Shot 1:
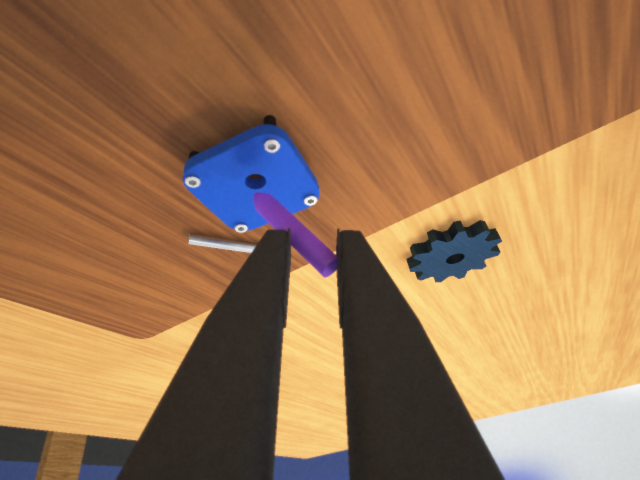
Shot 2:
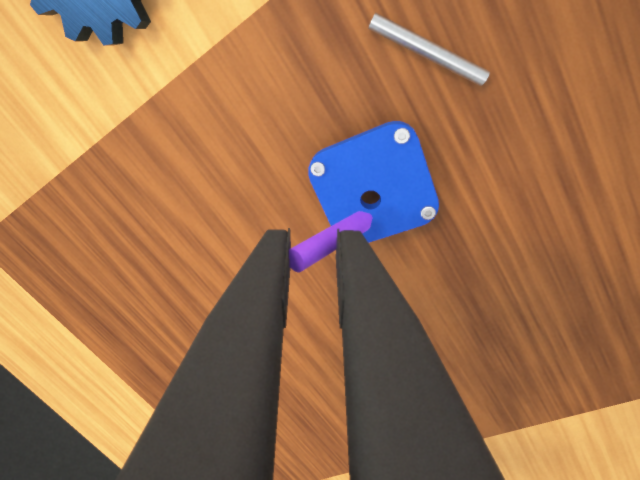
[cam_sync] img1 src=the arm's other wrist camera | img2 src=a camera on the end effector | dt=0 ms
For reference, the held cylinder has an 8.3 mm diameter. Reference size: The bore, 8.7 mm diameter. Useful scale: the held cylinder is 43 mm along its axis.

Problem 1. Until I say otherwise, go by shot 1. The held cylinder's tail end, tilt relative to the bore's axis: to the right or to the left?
Right
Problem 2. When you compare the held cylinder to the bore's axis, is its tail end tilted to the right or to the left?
Right
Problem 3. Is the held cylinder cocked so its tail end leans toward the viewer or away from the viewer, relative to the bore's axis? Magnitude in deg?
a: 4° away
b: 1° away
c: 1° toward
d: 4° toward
d
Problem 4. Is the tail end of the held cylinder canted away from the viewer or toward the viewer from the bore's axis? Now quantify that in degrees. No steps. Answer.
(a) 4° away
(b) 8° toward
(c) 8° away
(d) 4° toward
d
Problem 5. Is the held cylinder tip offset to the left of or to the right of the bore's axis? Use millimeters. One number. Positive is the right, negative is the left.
0.1
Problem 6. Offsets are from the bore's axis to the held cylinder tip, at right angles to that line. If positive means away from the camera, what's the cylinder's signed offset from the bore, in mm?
-3.1 mm
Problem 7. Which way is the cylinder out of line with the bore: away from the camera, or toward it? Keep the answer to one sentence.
It is out of line toward the camera.
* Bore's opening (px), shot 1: (255, 181)
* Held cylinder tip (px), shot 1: (256, 195)
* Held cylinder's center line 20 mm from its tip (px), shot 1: (288, 226)
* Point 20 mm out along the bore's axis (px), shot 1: (257, 219)
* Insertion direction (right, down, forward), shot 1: [-0.12, -0.79, 0.60]
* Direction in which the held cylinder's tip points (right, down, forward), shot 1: [-0.64, -0.60, 0.47]
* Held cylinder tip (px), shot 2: (369, 217)
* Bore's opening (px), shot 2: (370, 200)
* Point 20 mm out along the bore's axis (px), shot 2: (370, 220)
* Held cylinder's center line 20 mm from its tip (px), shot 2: (338, 235)
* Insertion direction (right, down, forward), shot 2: [0.13, -0.47, 0.88]
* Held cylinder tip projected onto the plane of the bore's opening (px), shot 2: (369, 206)
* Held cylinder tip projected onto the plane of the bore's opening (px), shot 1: (255, 176)
